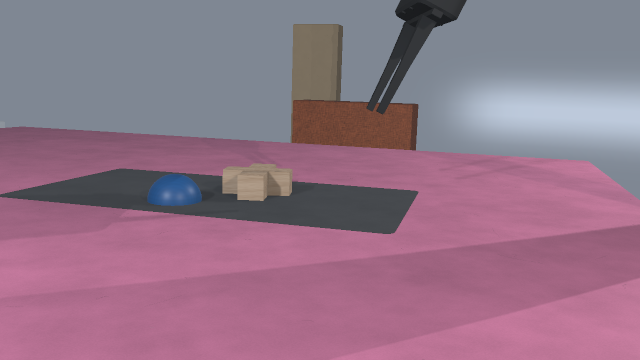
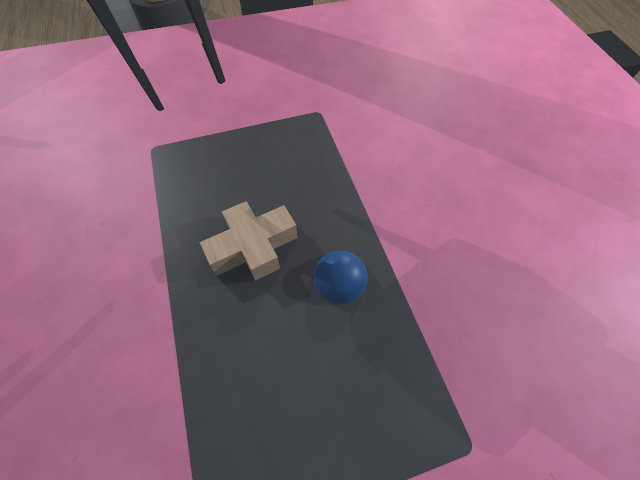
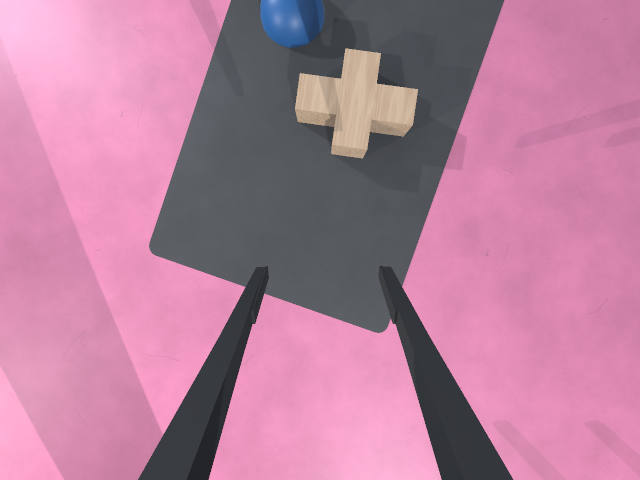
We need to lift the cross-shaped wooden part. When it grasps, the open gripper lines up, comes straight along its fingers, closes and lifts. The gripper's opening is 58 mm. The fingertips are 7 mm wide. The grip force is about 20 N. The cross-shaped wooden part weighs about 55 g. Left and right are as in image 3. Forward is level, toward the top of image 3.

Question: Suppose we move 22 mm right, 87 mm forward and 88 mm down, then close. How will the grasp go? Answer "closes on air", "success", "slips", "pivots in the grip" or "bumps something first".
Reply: success
